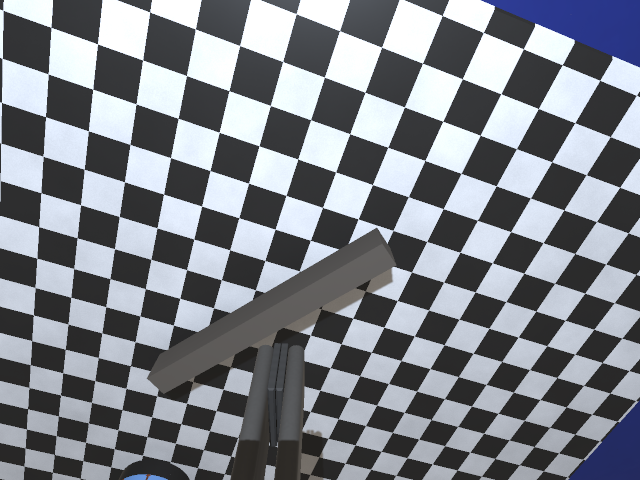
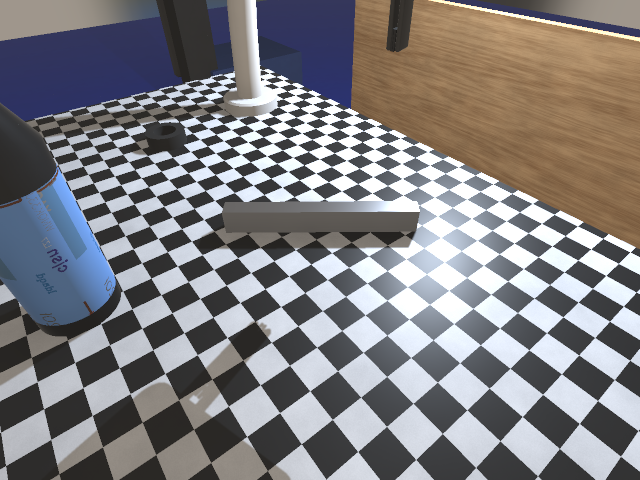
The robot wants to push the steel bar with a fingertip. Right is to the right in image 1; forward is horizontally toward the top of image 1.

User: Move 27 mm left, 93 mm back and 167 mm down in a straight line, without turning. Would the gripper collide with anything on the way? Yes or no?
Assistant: Yes
